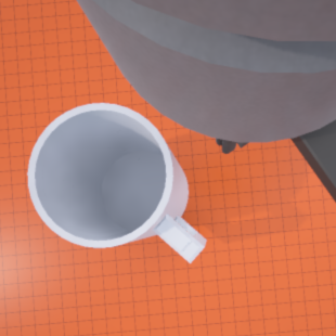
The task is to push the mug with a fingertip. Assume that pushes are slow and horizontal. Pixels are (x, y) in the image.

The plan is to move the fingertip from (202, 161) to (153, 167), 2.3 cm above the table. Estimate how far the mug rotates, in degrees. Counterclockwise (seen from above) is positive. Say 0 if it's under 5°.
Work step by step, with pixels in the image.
In the image, it goes mostly left.
The center of mass is at (136, 192). Projected to the push's height, it's at (141, 194).
The push's line passes above the center of mass.
Pushing left, above the center of mass, turns it counterclockwise.
Answer: 21
